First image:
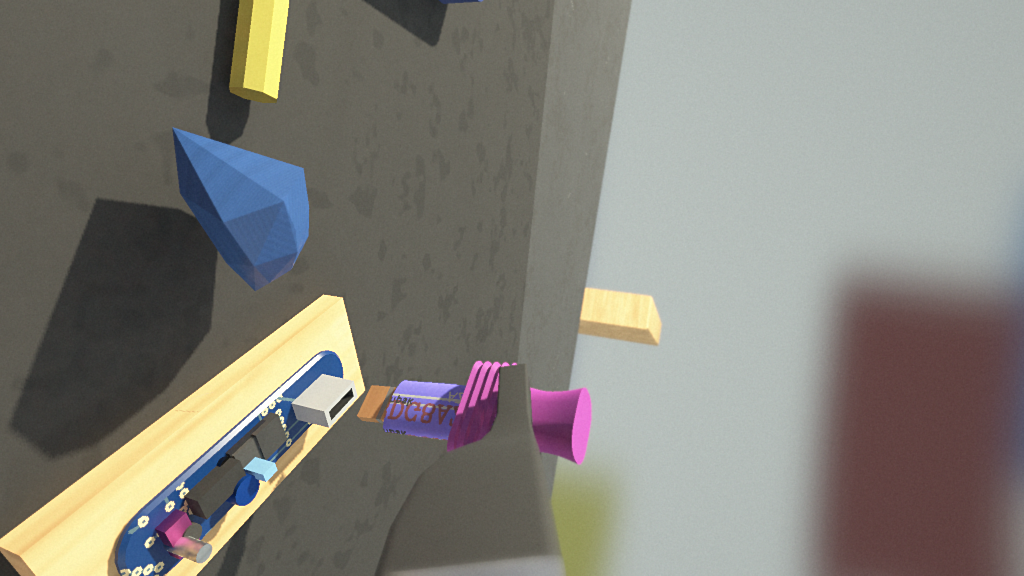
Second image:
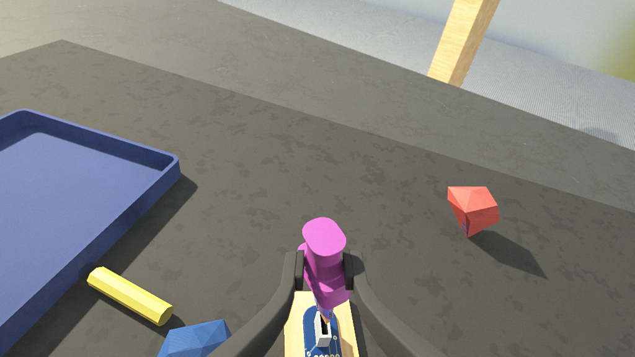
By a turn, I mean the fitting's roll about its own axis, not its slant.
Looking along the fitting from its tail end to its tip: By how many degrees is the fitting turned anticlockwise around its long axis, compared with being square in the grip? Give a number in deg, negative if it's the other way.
27
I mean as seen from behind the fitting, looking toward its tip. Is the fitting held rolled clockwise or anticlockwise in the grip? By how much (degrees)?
27 degrees anticlockwise
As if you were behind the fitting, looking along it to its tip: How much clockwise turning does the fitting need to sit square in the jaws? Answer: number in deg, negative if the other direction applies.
27
